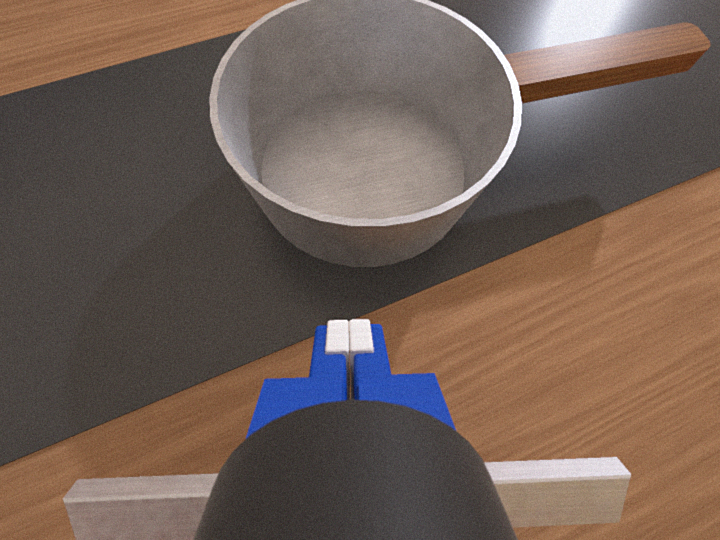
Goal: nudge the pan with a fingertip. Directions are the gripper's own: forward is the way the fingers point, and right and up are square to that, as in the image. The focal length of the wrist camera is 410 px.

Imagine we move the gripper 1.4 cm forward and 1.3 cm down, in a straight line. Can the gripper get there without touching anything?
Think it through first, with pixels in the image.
Path of the gripper's tip: (349, 348) to (349, 358)
Height above the table: 5.9 cm to 4.0 cm
Nothing is in the way.
Answer: Yes
